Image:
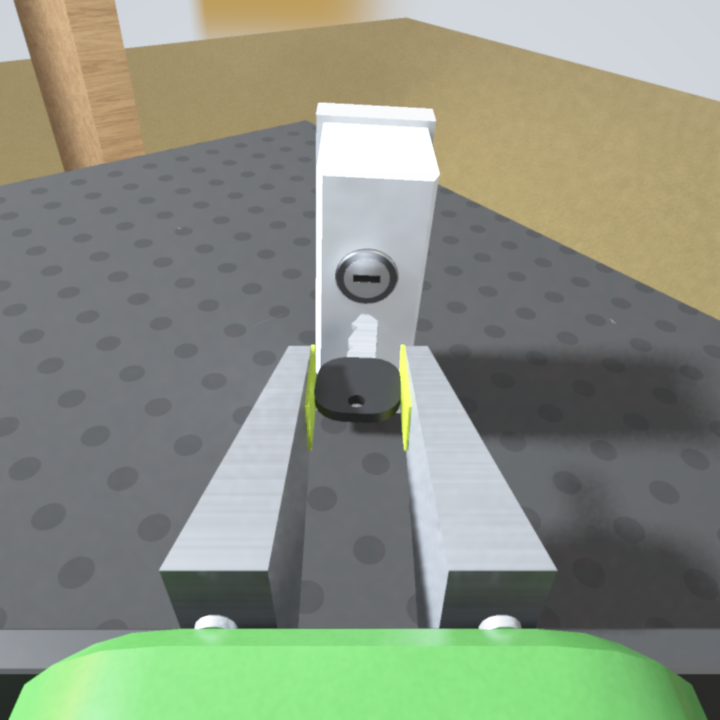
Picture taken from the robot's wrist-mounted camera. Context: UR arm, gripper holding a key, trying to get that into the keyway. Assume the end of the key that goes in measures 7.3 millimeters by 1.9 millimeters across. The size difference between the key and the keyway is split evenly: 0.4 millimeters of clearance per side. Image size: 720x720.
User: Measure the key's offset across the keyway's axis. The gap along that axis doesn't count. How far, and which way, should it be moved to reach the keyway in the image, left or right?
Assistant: 0.7 mm right
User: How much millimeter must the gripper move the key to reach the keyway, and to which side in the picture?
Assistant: 0.7 mm to the right
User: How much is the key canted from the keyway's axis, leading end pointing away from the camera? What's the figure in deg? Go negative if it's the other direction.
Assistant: +3
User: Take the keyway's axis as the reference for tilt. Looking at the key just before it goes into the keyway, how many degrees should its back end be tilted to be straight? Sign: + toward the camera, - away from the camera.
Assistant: -3°
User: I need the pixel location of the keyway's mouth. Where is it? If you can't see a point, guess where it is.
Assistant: [366, 278]
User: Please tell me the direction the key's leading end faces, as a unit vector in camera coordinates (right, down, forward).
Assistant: [0.06, -0.61, 0.79]
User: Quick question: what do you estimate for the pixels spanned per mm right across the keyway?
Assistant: 3.4
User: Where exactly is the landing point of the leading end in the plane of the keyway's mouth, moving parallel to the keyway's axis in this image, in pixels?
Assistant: [364, 291]
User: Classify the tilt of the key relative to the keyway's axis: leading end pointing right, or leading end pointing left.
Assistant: Right
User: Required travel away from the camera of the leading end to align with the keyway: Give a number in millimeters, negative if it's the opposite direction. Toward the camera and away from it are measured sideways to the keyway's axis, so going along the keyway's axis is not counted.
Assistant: -4.5
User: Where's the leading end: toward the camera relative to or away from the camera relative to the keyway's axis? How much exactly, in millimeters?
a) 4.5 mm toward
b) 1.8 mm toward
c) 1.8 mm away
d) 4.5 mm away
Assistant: d
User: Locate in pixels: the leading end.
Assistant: [364, 317]
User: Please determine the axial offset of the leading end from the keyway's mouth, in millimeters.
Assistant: 12.6 mm
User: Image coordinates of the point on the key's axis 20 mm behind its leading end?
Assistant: [360, 361]
